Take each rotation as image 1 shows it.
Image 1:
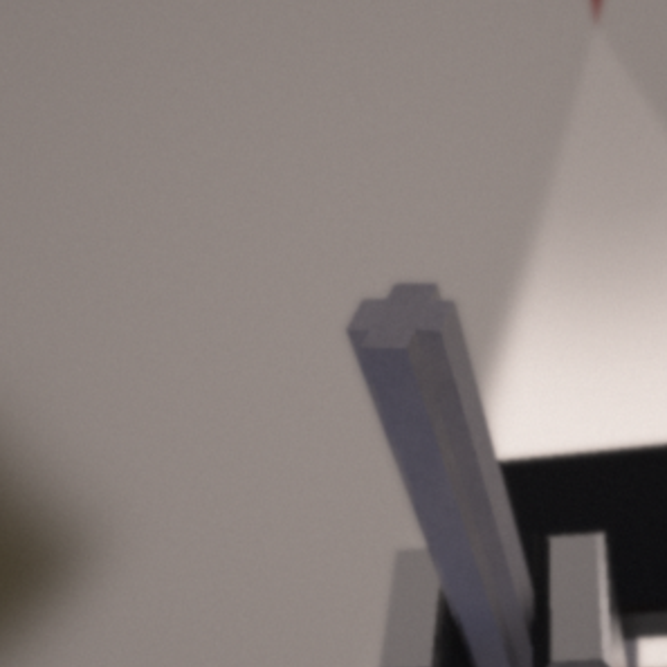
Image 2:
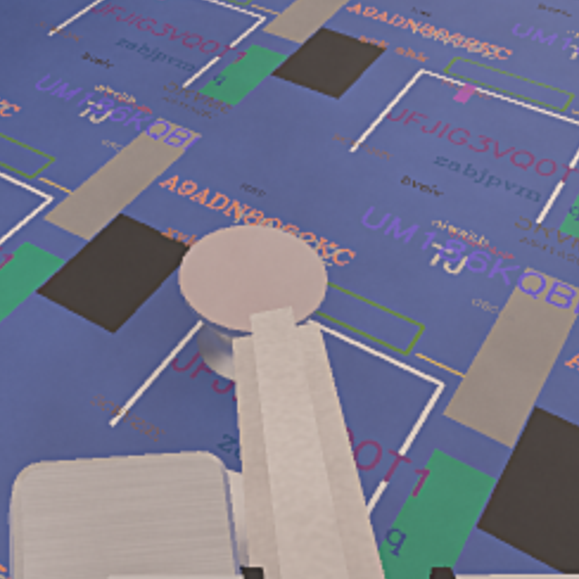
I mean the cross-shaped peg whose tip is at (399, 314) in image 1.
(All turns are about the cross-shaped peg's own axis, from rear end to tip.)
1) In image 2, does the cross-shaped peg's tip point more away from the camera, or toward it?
Away

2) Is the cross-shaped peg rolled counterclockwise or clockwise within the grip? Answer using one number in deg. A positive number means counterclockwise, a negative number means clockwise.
-12
